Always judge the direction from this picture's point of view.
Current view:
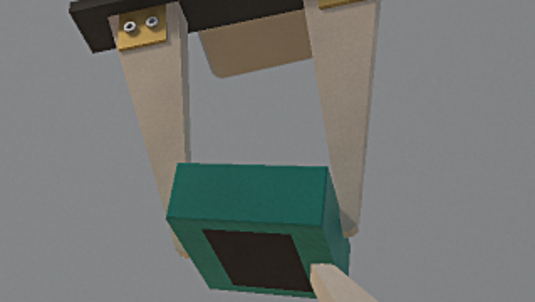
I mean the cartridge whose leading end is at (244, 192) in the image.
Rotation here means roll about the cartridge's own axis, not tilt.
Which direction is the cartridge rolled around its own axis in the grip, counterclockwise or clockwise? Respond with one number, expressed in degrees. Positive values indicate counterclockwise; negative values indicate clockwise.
-12
